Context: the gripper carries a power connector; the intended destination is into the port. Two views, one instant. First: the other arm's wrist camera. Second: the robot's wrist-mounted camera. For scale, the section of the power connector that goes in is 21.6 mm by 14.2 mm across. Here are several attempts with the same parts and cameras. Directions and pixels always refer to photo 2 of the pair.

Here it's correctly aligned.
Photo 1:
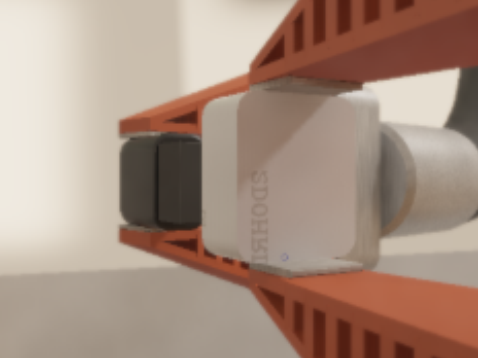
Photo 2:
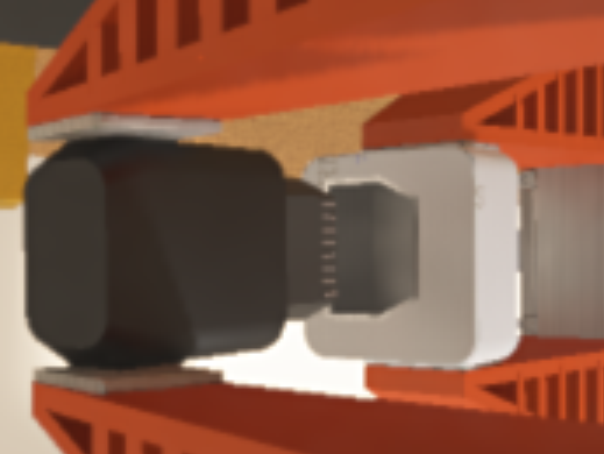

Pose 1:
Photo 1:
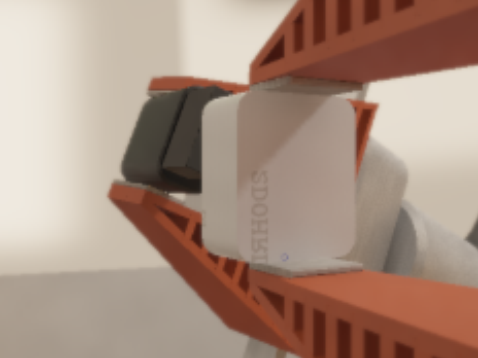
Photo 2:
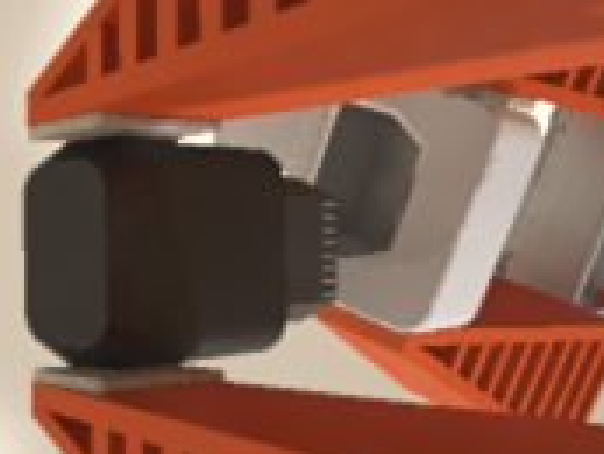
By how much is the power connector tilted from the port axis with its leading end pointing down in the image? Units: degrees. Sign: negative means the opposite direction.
0
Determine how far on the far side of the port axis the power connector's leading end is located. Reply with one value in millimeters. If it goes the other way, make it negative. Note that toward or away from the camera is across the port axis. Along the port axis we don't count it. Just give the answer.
4.9
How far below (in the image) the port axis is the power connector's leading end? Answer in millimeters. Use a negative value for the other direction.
10.4

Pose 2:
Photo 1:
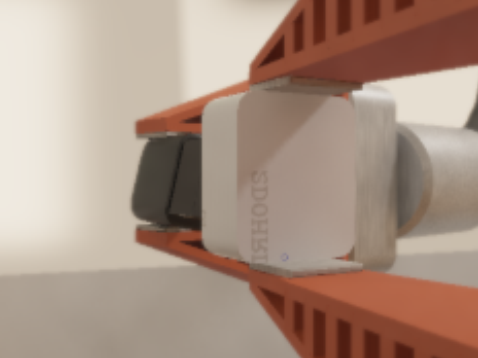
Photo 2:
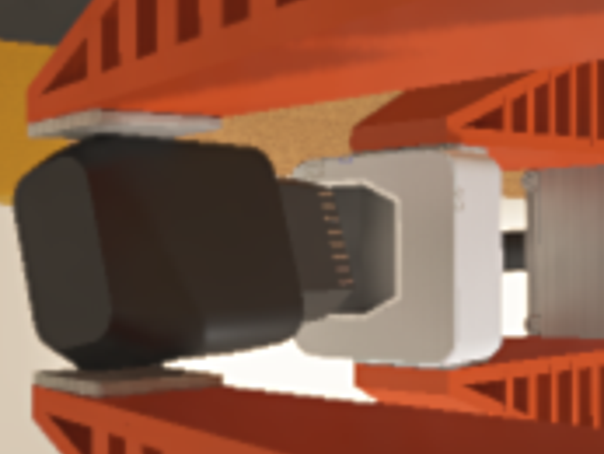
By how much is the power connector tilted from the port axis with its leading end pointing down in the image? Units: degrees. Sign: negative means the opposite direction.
0
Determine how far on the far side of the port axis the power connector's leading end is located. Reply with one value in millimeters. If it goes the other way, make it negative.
-6.3
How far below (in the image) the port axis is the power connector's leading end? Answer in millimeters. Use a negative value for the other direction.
-0.1

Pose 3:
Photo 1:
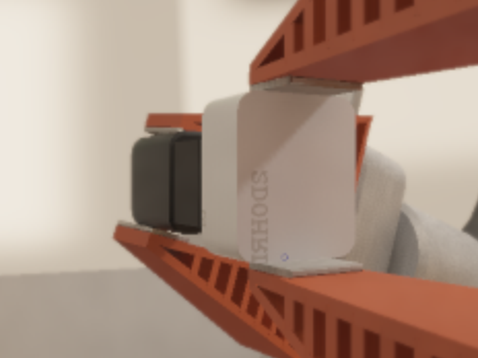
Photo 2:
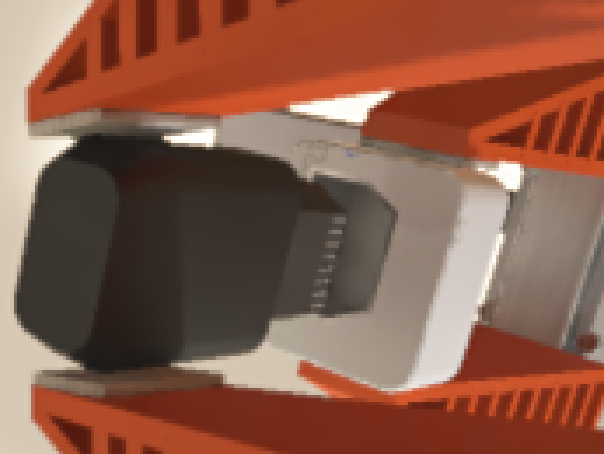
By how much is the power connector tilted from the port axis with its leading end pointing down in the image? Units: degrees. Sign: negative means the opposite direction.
0
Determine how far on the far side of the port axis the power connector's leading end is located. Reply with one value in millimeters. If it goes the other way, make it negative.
-0.1
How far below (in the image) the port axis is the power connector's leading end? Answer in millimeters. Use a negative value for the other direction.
-0.1

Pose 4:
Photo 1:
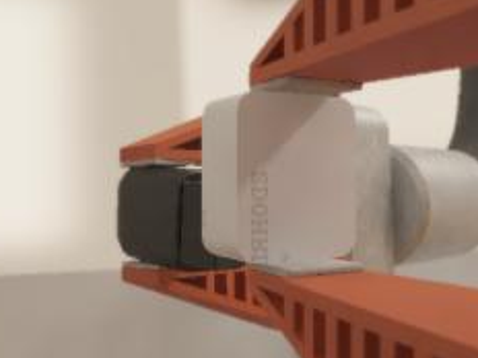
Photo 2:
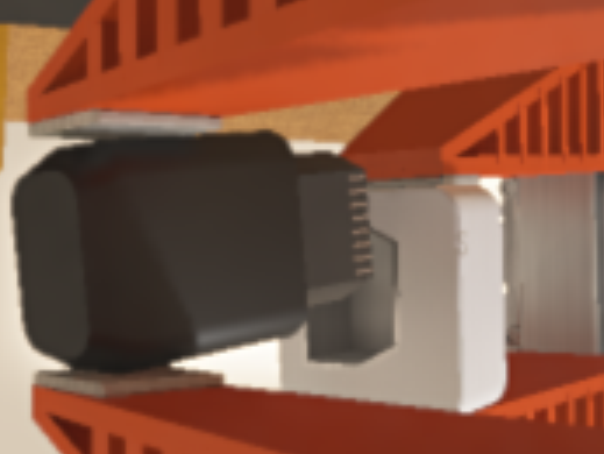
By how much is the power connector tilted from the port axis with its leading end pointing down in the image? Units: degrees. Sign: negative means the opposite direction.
-1
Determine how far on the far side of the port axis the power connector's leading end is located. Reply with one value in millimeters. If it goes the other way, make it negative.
-5.3
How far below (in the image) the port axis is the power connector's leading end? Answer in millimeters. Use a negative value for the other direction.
-10.7
